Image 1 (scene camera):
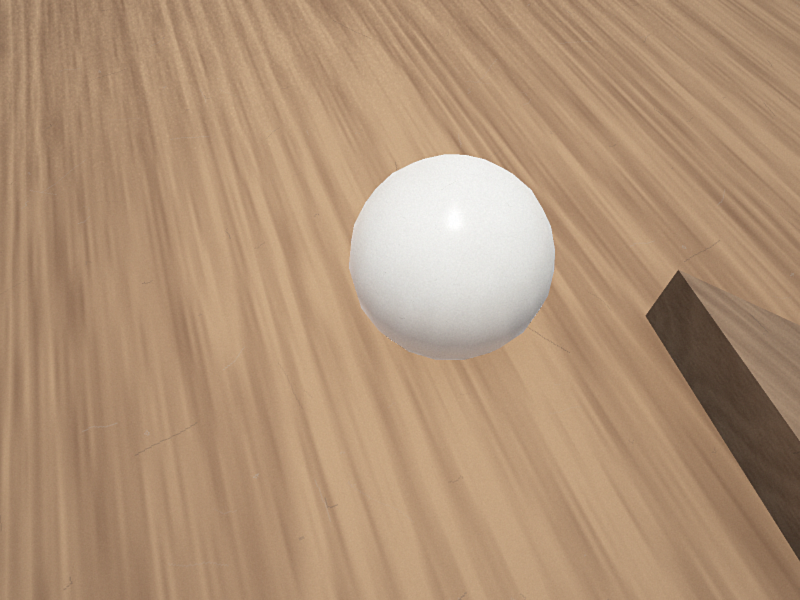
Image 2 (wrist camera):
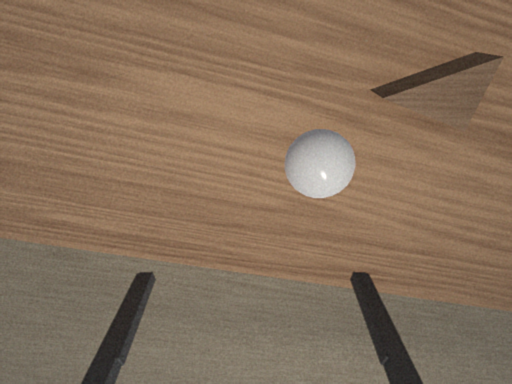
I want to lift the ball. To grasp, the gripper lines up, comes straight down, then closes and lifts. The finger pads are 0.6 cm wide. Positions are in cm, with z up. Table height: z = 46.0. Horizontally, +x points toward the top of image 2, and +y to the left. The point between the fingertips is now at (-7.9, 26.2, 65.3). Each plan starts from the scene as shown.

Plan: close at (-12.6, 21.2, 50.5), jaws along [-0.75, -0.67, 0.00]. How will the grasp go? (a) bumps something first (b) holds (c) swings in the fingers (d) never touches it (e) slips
e

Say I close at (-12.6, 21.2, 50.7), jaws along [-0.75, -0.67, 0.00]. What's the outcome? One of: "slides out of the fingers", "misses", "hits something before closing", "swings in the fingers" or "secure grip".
slides out of the fingers

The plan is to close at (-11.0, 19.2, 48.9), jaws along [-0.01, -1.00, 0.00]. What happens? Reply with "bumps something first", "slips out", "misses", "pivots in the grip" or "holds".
holds

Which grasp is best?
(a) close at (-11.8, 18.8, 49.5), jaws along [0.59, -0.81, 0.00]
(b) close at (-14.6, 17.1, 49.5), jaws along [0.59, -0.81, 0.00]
(a)
